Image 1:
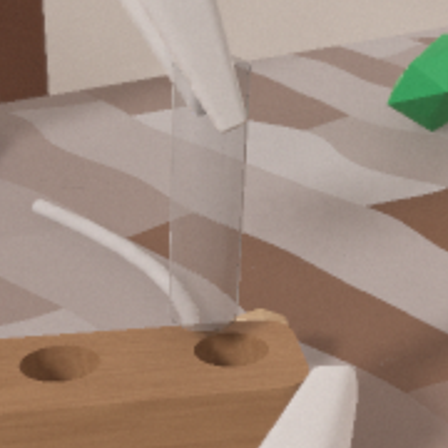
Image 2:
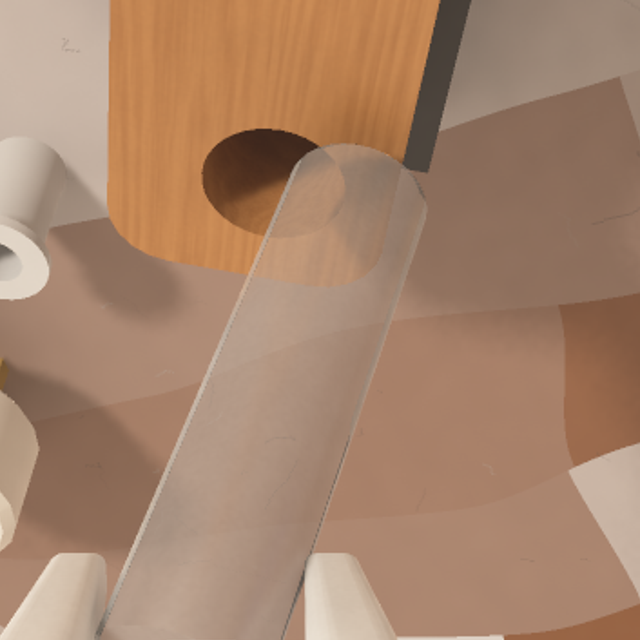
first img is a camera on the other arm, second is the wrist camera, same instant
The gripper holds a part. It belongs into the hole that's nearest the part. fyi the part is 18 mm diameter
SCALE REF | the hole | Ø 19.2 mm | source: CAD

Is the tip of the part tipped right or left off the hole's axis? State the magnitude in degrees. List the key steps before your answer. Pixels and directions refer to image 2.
Tip at (359, 194)
50 mm back along its center line: (241, 504)
If it were straight, that would be at (308, 515)
The difference has a component of 68.1 px left
At about 9.35 px/mm, that's 68.1 / 9.35 = 7.3 mm
Its back end leans asin(7.3 / 50) = 8° that way, so its tip points right
Answer: Right, 8°
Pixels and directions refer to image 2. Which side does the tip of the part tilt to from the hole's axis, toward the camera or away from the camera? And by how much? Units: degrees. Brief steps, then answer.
If it were straight, the part would be seen about 43° from end-on
It's seen about 45° from end-on
Its back end leans 45 - 43 = 2° away from the camera, so its tip points toward the camera
Answer: Toward, 2°
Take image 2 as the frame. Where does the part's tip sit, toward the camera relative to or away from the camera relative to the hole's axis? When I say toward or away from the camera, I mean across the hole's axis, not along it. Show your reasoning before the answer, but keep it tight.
Image 2: tip at (359, 194), hole at (273, 185)
Image 1: tip at (203, 315), hole at (231, 349)
Let g be the gap along the axis, d the offset away from image 2's camera, and s the offset to the right in image 2
s ≈ 11.2 mm
In image 2 it looks -1.2 mm out along the axis: 0.69 g + 0.73 d - 0.03 s = -1.2
In image 1 it looks -7.4 mm across the axis (right is positive): 0.99 d - 0.14 s = -7.4
Solving: g = 5.0 mm, d = -5.9 mm
Answer: Toward
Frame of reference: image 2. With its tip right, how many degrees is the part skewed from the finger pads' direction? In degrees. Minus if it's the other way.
17
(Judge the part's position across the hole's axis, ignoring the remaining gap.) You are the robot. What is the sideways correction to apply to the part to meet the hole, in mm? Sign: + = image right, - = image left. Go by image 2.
-11.2 mm
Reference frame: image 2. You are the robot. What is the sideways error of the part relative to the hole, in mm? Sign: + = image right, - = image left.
+11.2 mm
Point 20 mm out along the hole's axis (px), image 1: (231, 280)
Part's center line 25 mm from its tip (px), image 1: (206, 234)
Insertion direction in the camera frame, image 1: [-0.09, 0.91, 0.41]
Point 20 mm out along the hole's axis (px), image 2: (250, 295)
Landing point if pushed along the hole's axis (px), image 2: (363, 167)
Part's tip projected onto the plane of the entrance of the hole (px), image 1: (203, 331)
